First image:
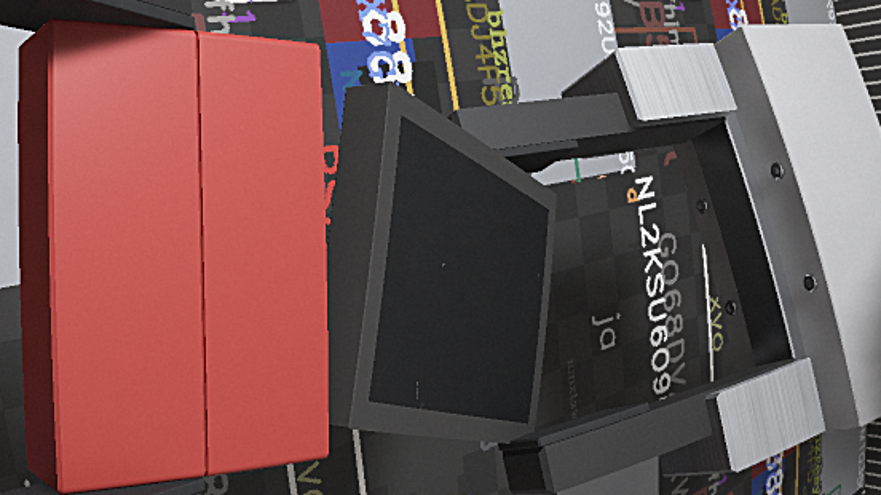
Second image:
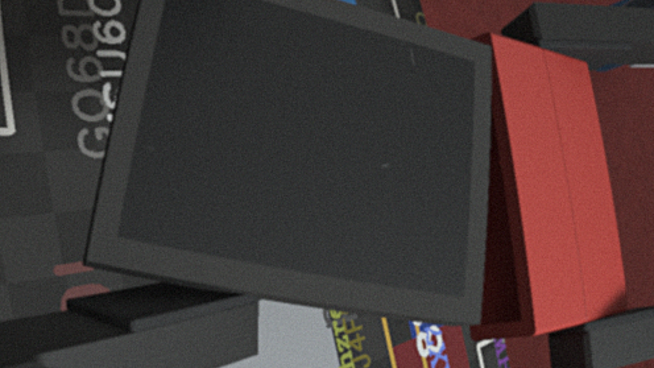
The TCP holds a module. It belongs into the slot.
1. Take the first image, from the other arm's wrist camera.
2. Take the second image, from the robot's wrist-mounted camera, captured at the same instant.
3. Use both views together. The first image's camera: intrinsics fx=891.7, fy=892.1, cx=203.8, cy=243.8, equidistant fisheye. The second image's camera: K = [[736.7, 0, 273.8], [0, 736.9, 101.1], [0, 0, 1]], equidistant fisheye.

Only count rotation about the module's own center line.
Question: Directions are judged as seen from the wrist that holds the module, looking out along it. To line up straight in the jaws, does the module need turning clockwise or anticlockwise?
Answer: clockwise

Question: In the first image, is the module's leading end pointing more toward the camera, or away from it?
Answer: toward
